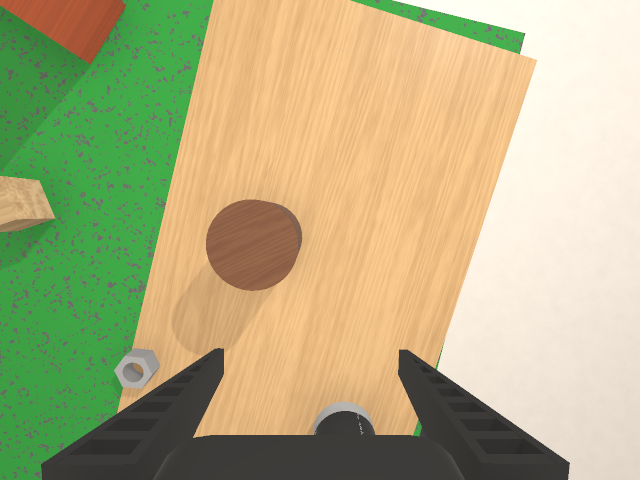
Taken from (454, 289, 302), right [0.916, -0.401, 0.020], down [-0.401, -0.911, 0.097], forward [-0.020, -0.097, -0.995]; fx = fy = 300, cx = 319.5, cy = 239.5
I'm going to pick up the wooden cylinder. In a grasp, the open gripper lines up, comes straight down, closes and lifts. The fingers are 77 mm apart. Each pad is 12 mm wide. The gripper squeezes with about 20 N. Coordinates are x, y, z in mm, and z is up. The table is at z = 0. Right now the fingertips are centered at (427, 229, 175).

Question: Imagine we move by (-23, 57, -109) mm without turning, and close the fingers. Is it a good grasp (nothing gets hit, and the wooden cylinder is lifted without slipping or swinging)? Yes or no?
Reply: Yes

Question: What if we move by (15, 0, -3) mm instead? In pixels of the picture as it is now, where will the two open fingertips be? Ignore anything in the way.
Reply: (256, 344) and (427, 345)

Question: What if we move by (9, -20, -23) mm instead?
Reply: (269, 364) and (415, 365)

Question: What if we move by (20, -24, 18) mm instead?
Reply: (284, 418) and (482, 418)

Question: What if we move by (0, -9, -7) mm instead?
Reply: (236, 370) and (401, 371)
